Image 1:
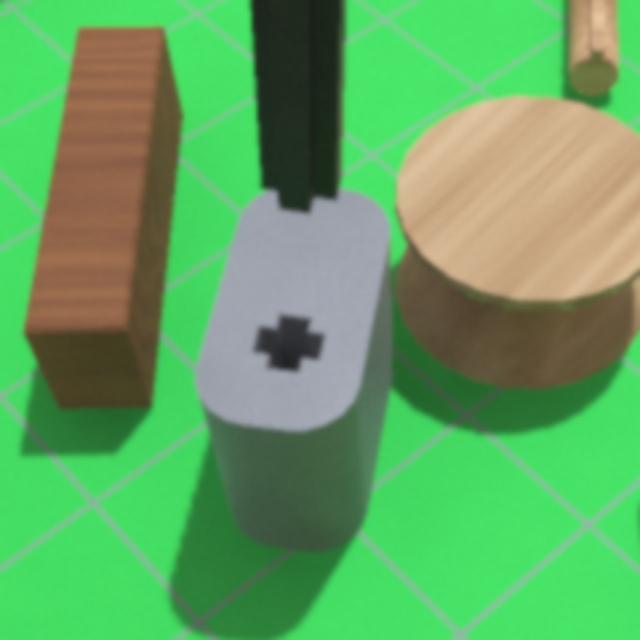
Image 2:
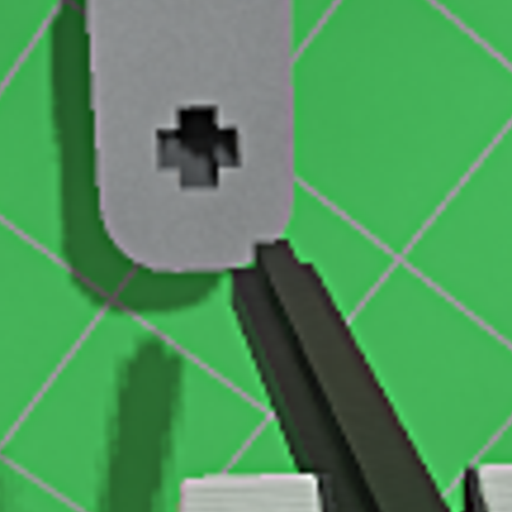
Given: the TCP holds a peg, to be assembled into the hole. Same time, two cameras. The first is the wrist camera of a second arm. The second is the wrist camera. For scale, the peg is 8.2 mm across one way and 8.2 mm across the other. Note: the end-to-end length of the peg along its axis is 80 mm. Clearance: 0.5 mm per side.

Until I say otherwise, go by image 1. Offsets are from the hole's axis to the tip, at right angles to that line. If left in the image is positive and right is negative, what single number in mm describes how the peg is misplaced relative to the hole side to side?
-4.0 mm
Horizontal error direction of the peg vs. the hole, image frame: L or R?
R
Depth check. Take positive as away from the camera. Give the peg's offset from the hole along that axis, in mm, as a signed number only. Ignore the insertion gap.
-6.1
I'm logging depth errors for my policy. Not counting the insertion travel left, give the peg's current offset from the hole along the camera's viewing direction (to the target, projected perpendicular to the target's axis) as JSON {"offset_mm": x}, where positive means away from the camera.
{"offset_mm": -6.1}
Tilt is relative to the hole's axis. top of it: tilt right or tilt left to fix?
left
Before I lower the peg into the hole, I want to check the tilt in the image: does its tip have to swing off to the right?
Yes
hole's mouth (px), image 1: [288, 342]
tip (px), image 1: [301, 183]
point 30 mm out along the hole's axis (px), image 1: [264, 179]
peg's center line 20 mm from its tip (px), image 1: [299, 24]
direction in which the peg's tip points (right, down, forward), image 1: [-0.07, 0.47, 0.88]
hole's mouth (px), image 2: [198, 149]
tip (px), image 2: [271, 282]
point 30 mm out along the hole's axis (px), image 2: [210, 223]
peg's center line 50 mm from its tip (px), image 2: [369, 489]
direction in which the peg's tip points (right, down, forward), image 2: [-0.11, -0.47, 0.88]
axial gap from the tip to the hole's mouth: 3.48 cm
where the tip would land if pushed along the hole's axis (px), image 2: [248, 188]
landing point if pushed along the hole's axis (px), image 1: [322, 375]
